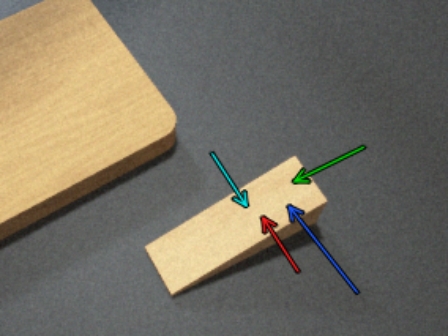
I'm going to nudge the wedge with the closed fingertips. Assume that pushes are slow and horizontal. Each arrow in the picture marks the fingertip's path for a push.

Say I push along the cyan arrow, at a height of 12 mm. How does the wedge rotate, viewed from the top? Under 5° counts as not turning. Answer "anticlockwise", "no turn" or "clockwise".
no turn
